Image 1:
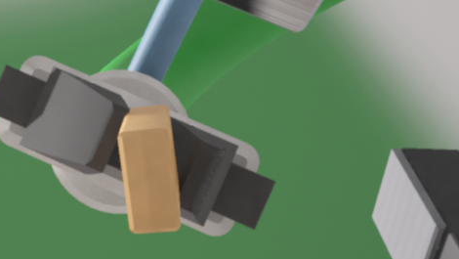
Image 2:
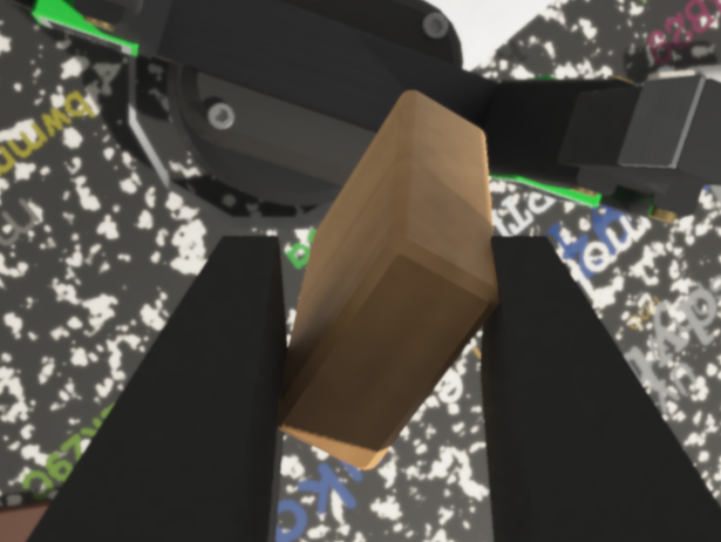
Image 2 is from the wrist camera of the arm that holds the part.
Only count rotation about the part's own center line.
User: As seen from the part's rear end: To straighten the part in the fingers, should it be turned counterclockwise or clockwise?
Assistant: counterclockwise
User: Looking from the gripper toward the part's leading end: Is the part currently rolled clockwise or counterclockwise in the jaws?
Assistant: clockwise
